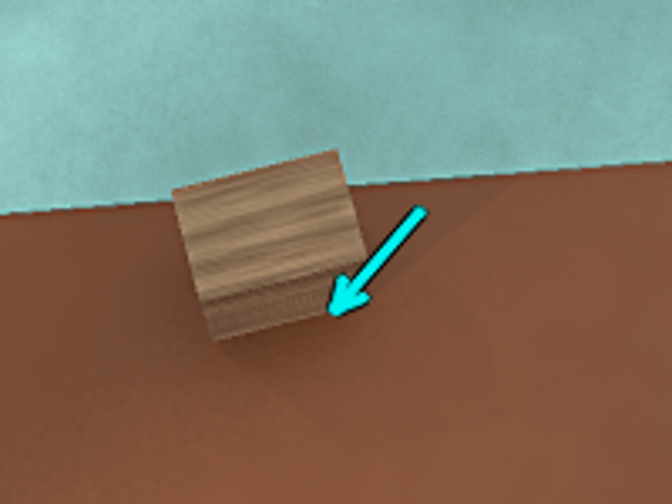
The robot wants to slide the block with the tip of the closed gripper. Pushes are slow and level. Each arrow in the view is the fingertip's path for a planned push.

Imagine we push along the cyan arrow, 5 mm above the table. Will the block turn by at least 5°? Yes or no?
Yes
